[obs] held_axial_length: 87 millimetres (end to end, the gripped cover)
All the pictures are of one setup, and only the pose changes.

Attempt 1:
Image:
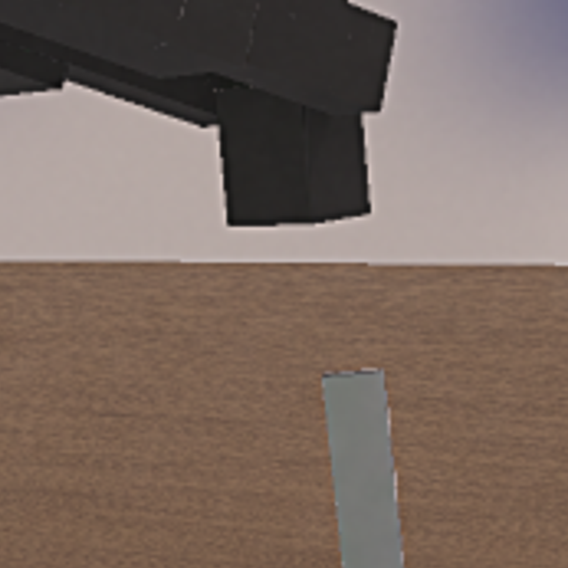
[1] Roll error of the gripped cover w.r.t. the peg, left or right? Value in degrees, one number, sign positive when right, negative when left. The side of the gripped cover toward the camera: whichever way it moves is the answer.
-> -37
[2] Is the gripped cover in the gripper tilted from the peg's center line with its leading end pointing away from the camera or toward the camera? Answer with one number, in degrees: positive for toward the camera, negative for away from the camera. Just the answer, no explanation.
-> +6
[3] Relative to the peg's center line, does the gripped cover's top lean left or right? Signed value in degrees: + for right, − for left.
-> +1
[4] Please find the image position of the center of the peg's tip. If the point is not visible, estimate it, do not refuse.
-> (352, 371)
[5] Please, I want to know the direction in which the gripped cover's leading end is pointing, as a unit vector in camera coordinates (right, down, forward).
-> [0.12, 0.97, 0.21]

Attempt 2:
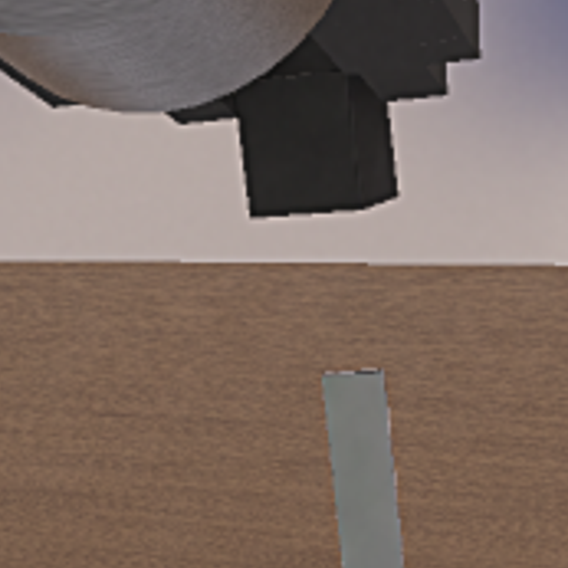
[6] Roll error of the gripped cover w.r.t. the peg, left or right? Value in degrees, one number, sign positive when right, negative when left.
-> -18
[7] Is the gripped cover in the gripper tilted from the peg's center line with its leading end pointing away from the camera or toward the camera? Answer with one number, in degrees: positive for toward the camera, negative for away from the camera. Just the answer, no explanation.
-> +3
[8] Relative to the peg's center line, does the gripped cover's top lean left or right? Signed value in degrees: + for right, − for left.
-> -1
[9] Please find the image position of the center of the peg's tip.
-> (352, 371)
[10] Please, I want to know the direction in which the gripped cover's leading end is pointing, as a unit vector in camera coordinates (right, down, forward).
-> [0.16, 0.95, 0.26]
